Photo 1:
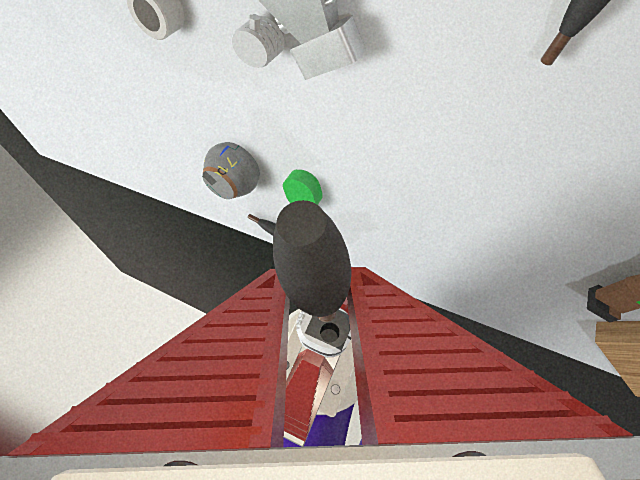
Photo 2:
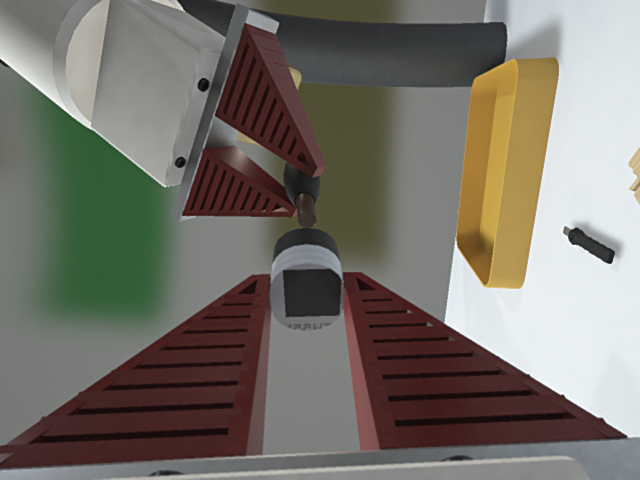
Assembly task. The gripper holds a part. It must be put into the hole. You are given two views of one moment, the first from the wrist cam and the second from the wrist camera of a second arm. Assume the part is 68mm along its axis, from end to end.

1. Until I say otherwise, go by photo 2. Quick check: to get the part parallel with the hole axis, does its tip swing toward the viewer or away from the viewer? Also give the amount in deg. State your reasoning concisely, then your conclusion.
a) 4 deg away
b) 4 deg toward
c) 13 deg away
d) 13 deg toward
Tip at (307, 219)
30 mm back along its center line: (302, 187)
If it were straight, that would be at (305, 182)
The difference has a component of 4.8 px away from the viewer
At about 2.27 px/mm, that's 4.8 / 2.27 = 2.1 mm
Its back end leans asin(2.1 / 30) = 4° that way, so its tip points toward the viewer
So: a

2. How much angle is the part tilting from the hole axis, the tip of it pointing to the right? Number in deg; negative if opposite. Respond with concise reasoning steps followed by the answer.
Tip at (307, 219)
30 mm back along its center line: (302, 187)
If it were straight, that would be at (305, 182)
The difference has a component of 2.6 px to the left
At about 2.48 px/mm, that's 2.6 / 2.48 = 1.0 mm
Its back end leans asin(1.0 / 30) = 2° that way, so its tip points to the right
So: 2

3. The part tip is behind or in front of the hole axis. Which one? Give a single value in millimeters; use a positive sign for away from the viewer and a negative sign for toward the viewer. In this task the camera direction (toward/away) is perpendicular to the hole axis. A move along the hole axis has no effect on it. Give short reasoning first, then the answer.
Tip at (307, 219), hole at (301, 250)
Gap along the axis ≈ 21.6 mm
Pushed straight in, it lands at (308, 258)
Its miss has a component of 8.6 px away from the viewer
Scale that way ≈ 2.87 px/mm
Offset = 8.6 / 2.87 = 3.0 mm
So: 3.0

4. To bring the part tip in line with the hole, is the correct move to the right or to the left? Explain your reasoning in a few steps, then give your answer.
Tip at (307, 219), hole at (301, 250)
Gap along the axis ≈ 21.6 mm
Pushed straight in, it lands at (308, 258)
Its miss has a component of 7.5 px to the right
Scale that way ≈ 3.54 px/mm
Offset = 7.5 / 3.54 = 2.1 mm
So: left
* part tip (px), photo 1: (326, 312)
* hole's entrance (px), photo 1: (329, 332)
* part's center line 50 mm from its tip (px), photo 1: (312, 261)
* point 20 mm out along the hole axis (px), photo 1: (331, 322)
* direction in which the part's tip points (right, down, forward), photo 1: [0.07, 0.39, 0.92]
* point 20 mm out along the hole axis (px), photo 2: (300, 214)
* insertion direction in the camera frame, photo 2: [0.05, 0.55, -0.83]
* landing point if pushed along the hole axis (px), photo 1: (324, 323)
